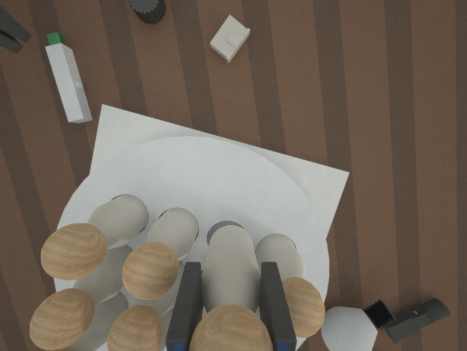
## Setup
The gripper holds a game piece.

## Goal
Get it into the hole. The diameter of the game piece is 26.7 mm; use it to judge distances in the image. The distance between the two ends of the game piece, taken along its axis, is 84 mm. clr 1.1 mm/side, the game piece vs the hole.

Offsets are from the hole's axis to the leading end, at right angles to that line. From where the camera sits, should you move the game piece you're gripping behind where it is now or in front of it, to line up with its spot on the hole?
Behind
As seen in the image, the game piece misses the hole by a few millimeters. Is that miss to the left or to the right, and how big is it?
To the right, 2.6 mm
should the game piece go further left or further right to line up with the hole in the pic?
further left
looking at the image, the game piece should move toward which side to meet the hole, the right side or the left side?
the left side
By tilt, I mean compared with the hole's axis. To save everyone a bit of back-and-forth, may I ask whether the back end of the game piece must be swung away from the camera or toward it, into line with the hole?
Away
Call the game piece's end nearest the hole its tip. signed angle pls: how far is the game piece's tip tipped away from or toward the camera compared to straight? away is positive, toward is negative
+3°
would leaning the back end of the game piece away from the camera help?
yes
